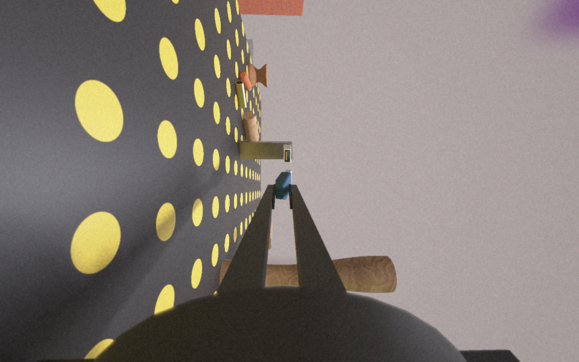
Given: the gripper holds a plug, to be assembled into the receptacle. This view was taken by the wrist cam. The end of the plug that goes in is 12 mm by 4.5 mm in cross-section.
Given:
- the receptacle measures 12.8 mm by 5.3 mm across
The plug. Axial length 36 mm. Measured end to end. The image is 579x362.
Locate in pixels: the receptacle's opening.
[287, 156]

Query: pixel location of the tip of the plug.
[289, 176]

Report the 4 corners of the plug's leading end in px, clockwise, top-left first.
[286, 169], [291, 169], [291, 183], [286, 182]

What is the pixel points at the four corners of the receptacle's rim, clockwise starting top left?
[285, 150], [289, 150], [289, 161], [284, 161]

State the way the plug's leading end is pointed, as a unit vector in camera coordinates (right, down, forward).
[0.18, -0.33, 0.93]

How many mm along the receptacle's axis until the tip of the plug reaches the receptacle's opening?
Unclear from nearly end-on: probably 46 to 72 mm. A look from the side would help.

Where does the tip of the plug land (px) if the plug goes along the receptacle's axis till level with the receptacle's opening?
[287, 158]

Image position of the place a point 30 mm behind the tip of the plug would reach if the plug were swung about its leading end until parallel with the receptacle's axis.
[290, 189]

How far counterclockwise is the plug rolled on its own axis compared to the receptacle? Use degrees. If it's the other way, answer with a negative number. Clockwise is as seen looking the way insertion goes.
0

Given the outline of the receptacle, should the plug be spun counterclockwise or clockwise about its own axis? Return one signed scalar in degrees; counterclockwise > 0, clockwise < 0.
0

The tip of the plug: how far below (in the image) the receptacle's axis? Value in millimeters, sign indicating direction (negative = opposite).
2.8

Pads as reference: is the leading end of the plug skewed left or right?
right

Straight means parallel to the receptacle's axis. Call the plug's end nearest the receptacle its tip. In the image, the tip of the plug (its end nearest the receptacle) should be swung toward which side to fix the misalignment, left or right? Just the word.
left

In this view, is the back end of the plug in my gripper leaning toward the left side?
Yes
